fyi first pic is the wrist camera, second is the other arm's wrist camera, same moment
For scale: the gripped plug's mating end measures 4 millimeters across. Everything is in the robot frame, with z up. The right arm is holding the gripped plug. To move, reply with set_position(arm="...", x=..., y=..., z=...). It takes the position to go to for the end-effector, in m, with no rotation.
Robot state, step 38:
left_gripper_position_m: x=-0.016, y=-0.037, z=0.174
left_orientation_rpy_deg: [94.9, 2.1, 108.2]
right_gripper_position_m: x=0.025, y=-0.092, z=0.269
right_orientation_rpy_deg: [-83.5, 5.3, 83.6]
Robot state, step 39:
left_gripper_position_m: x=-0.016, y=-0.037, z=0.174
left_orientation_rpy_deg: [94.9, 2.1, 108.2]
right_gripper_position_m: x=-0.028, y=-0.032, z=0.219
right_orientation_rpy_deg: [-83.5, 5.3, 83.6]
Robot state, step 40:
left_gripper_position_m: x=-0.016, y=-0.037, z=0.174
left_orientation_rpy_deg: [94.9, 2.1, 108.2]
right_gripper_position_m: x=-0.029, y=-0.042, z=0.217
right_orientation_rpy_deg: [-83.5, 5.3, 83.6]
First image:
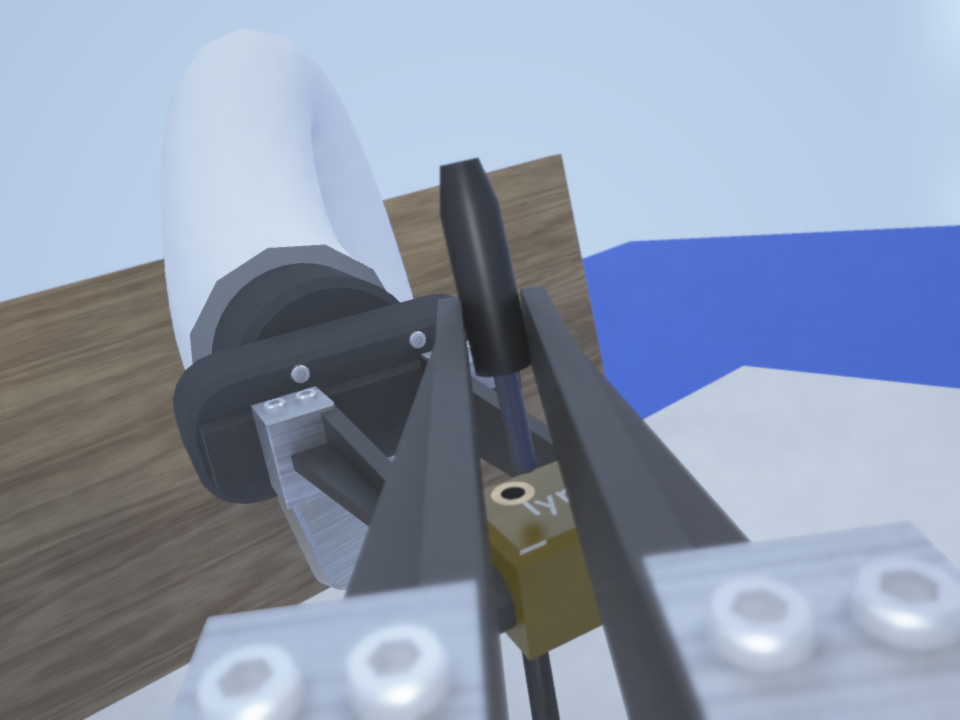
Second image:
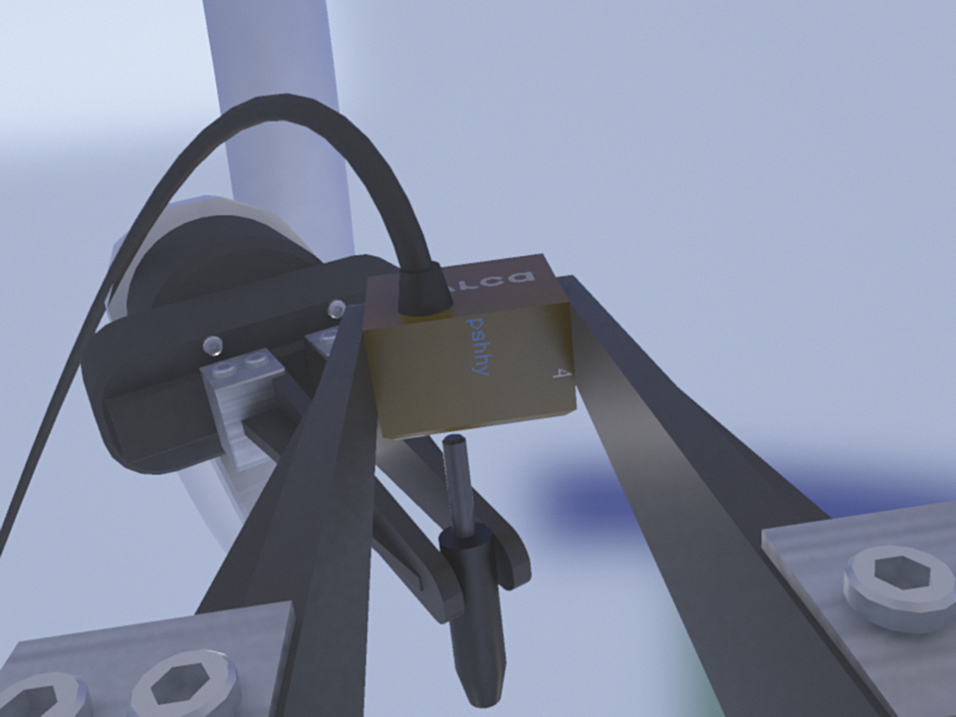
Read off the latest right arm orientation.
[-83.5, 5.3, 83.6]
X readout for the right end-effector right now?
-0.029 m
